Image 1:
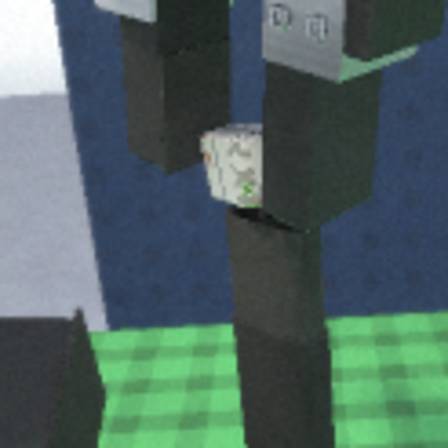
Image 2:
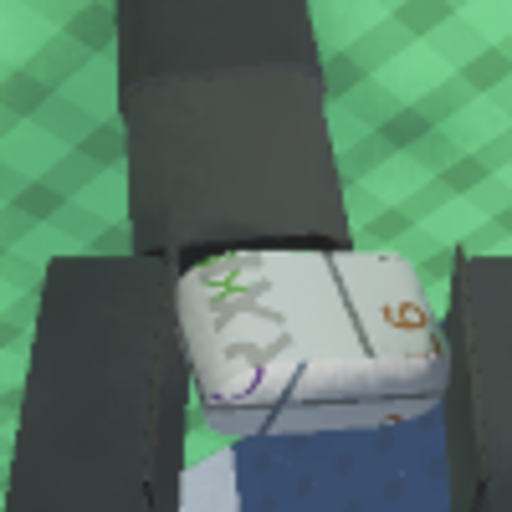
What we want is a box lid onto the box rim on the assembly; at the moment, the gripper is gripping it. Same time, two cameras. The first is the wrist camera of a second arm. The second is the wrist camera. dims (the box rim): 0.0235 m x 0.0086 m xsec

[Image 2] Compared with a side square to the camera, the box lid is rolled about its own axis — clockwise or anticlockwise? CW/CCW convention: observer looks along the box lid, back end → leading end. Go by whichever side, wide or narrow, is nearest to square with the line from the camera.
clockwise
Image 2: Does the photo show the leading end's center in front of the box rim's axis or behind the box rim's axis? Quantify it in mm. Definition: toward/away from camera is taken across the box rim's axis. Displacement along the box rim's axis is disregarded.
0.7 mm behind
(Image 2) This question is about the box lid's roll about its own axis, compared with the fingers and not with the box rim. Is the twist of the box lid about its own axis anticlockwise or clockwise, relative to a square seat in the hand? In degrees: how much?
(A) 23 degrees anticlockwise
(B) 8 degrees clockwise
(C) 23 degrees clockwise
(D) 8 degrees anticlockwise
C
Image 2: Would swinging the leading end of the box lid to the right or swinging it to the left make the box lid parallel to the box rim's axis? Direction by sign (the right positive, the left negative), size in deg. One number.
10
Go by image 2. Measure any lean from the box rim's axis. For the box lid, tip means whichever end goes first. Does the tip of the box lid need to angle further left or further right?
Further right
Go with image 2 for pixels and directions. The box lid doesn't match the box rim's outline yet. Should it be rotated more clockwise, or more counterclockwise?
It should be rotated more counterclockwise.
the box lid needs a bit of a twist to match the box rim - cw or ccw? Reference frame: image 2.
ccw
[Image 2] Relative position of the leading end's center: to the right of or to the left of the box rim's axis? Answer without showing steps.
right
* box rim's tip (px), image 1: (271, 217)
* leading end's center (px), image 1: (254, 195)
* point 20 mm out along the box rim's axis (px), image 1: (264, 123)
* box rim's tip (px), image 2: (243, 264)
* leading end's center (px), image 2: (295, 289)
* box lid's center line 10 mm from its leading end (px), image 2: (326, 367)
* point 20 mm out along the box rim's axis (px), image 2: (265, 427)
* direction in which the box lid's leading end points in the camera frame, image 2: [-0.32, -0.71, 0.63]
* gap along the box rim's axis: 3.8 mm
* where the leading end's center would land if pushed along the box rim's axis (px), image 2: (290, 261)
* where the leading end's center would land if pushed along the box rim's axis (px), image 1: (255, 211)
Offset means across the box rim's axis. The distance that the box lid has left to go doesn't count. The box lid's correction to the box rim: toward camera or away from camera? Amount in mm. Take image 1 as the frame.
Toward camera, 3.8 mm.
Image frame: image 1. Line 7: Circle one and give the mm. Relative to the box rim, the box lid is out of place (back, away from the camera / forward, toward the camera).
Back, away from the camera, 3.8 mm
